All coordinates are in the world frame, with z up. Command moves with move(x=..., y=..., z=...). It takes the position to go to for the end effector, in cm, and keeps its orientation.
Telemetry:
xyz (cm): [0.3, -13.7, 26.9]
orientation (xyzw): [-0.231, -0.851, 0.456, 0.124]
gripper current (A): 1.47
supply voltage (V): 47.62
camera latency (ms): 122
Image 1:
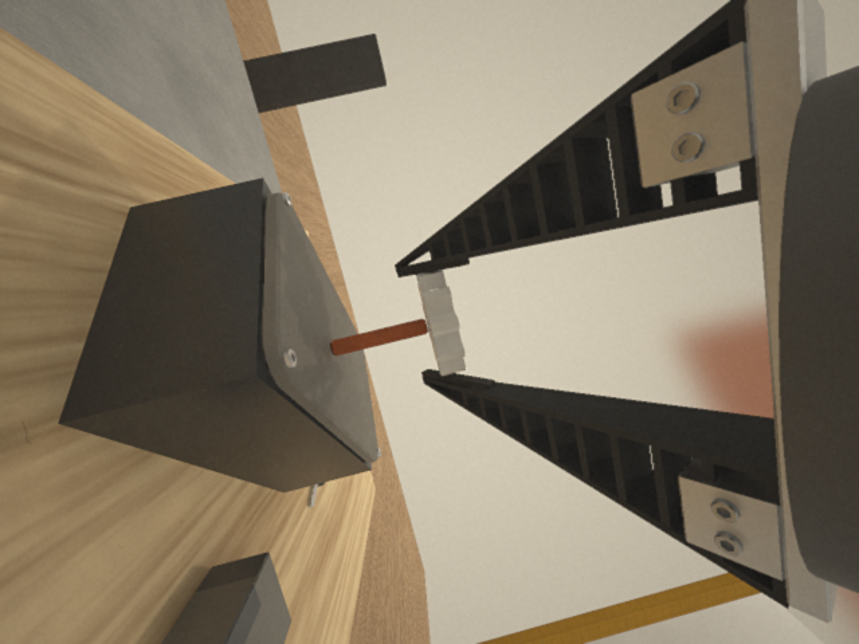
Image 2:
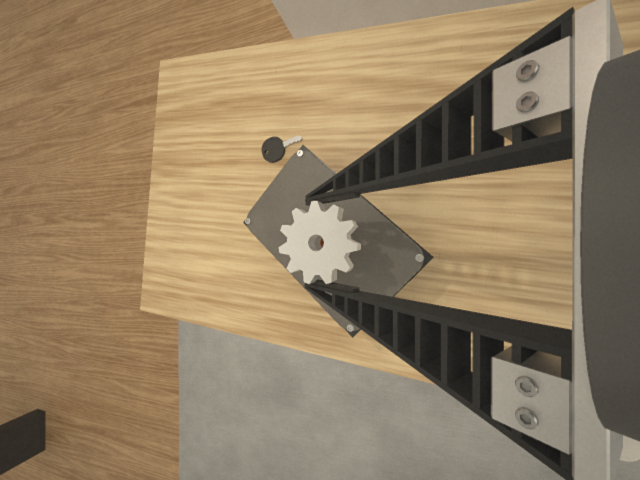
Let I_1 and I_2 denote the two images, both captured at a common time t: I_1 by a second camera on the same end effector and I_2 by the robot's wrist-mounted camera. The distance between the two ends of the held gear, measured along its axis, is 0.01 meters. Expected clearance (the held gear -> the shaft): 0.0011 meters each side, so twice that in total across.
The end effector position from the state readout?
[0.3, -13.7, 26.9]
